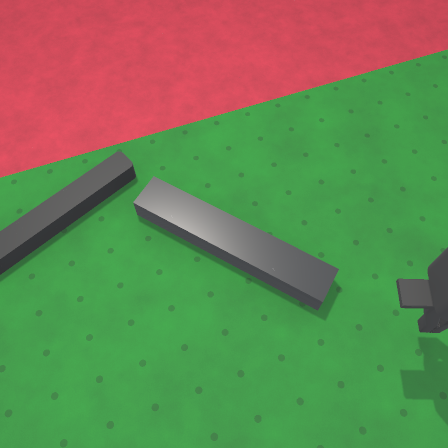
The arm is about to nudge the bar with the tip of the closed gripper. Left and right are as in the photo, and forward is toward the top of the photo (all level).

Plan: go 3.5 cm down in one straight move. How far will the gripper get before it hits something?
About 2.5 cm
